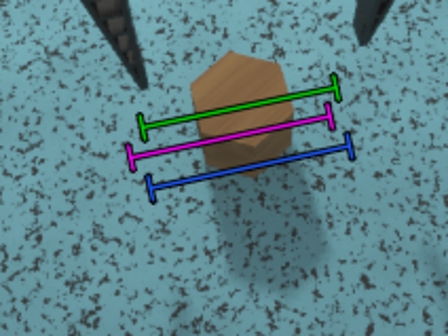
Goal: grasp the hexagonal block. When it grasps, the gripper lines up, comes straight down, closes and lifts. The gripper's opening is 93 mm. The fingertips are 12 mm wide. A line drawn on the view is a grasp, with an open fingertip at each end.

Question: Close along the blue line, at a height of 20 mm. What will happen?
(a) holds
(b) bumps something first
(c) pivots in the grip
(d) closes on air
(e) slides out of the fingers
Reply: e
